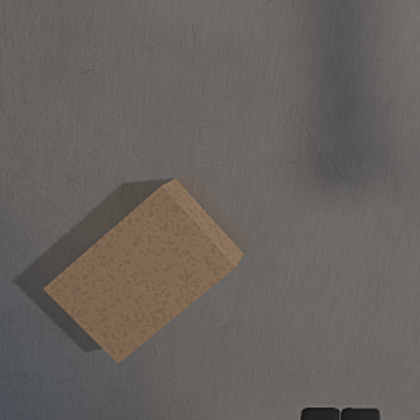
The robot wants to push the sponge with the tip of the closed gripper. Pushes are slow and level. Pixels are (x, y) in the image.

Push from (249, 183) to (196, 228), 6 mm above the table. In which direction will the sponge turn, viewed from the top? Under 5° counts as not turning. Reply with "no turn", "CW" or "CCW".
no turn
